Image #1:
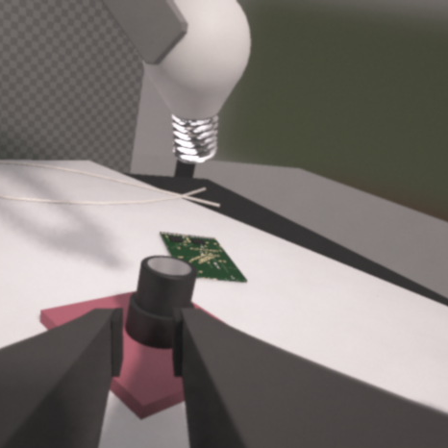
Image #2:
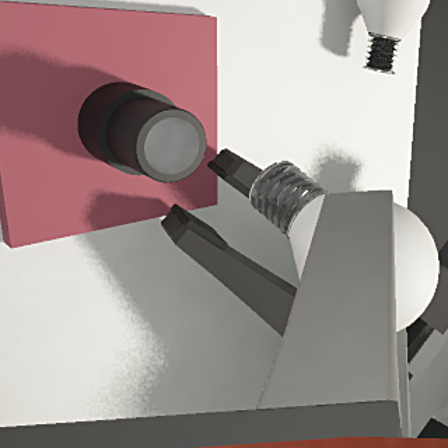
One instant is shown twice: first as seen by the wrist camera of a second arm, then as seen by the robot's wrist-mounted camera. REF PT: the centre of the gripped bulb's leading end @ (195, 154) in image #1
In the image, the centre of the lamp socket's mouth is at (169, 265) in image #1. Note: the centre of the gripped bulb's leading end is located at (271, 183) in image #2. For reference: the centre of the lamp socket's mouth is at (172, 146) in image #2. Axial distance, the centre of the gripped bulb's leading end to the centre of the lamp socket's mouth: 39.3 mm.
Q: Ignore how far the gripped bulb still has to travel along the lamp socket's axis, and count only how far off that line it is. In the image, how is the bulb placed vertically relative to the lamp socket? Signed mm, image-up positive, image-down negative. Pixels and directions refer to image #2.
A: +1.3 mm
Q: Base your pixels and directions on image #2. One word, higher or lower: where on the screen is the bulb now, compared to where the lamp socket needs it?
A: higher
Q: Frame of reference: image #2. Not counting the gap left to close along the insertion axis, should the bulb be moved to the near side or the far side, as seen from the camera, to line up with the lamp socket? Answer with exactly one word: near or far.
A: near
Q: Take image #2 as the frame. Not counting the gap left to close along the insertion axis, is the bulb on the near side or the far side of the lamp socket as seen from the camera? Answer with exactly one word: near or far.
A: far
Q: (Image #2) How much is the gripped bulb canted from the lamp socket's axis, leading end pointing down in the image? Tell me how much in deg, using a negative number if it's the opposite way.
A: -15
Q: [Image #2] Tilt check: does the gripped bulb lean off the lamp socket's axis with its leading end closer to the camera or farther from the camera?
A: closer
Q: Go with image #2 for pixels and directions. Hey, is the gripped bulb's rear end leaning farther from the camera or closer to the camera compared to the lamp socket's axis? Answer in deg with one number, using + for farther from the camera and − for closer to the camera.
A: +15
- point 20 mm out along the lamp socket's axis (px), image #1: (179, 211)
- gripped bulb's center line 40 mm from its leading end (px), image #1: (195, 11)
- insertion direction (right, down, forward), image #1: [-0.17, 0.90, 0.41]
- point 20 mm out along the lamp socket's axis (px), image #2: (217, 165)
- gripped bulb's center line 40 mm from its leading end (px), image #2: (398, 291)
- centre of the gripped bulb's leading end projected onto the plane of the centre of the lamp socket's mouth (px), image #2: (177, 143)
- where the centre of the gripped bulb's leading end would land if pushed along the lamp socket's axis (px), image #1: (173, 267)
